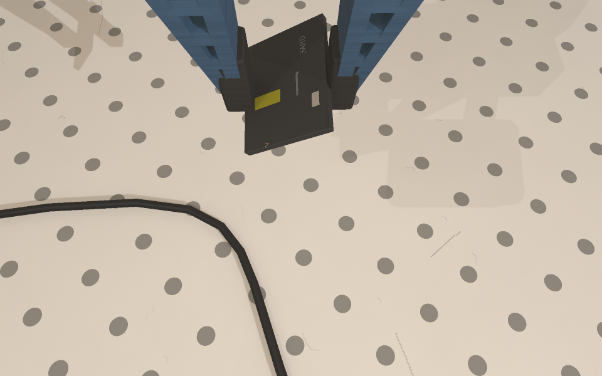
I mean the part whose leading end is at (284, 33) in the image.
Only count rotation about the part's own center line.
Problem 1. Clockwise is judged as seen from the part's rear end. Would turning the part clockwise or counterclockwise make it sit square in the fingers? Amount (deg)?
Clockwise, 31.7°

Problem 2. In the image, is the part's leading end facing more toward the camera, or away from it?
Away
